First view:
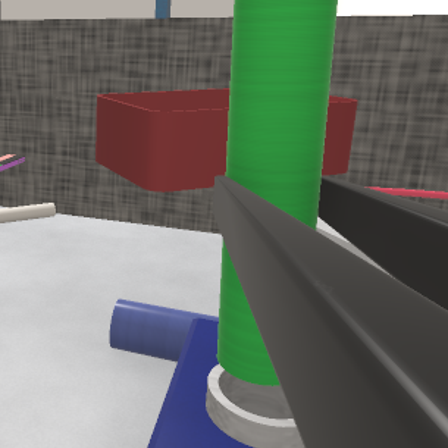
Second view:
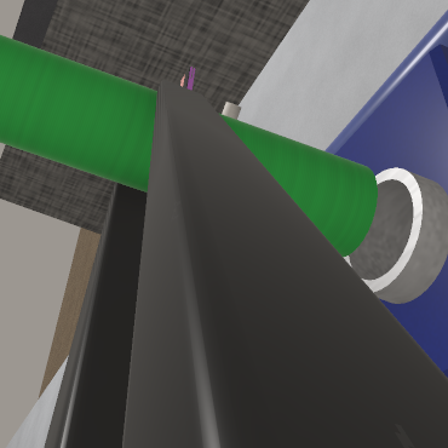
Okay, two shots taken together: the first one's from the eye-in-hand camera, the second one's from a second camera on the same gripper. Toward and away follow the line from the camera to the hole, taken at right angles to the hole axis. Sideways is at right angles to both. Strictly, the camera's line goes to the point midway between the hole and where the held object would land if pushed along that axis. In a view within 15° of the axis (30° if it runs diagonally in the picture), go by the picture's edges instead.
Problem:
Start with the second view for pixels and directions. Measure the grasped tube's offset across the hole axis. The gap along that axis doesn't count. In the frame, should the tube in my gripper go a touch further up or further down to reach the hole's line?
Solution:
down

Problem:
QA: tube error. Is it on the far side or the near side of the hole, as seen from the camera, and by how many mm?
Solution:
Far side, 3.6 mm

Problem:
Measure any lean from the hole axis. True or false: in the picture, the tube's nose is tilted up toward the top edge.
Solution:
True

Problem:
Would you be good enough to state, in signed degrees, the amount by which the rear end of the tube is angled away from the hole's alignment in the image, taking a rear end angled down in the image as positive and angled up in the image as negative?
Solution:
+2°
